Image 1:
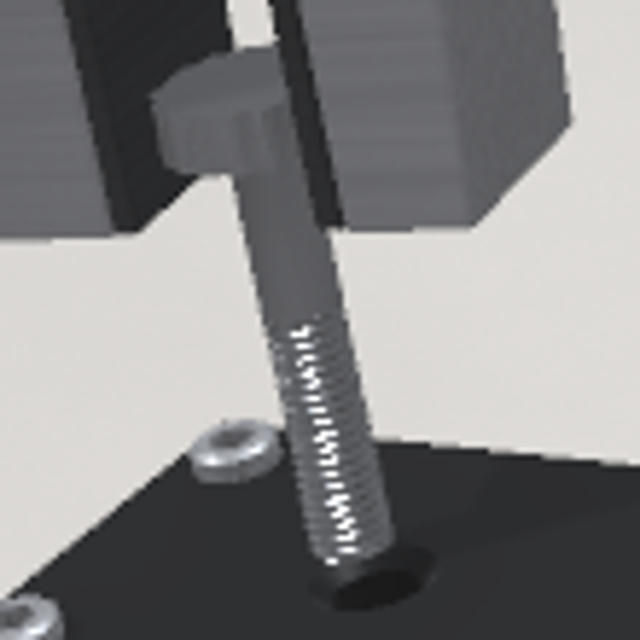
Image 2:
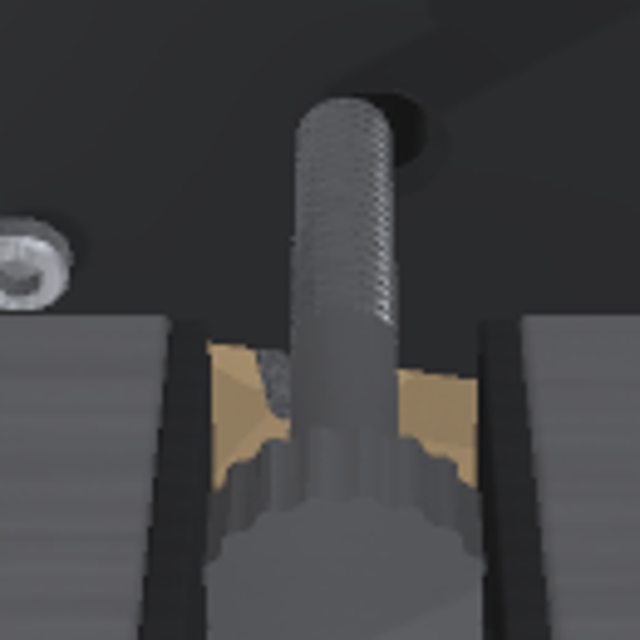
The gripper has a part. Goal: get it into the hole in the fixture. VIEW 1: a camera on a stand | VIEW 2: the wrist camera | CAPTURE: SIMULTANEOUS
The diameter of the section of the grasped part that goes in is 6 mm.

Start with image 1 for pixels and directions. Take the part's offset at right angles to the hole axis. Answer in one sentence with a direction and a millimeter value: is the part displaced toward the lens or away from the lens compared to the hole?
It is displaced 3 mm away from the lens.
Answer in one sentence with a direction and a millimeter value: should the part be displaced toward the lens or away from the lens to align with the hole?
It should be displaced 3 mm toward the lens.
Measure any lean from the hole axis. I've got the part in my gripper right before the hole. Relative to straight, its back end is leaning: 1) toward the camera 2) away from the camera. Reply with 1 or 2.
2
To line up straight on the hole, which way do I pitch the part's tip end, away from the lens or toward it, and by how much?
Away from the lens, 2°
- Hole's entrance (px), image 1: (373, 577)
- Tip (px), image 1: (353, 545)
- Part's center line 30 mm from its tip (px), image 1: (267, 145)
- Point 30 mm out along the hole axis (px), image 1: (277, 182)
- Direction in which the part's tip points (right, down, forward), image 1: [0.20, 0.95, 0.23]
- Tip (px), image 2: (344, 132)
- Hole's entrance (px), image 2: (377, 144)
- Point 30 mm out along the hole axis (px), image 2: (382, 544)
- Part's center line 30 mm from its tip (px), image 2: (344, 520)
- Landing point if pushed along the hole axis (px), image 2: (344, 119)
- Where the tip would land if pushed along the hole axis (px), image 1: (357, 561)
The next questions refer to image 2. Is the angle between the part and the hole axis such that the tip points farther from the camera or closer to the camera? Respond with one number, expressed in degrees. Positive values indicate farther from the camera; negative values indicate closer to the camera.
2
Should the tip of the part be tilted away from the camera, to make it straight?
No
